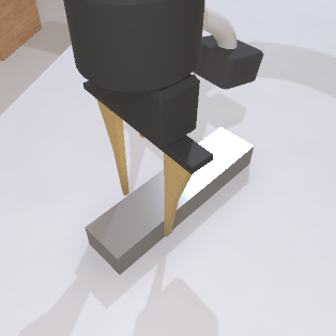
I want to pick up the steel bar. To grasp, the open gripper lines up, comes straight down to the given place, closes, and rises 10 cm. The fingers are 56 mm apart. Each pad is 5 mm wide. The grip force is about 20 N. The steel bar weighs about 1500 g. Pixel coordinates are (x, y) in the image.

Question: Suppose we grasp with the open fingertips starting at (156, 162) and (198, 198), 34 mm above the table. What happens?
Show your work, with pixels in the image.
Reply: Way in: clear.
Between the pads: nothing. They close 8 mm short of it.
Answer: The fingers miss it, and close on air.
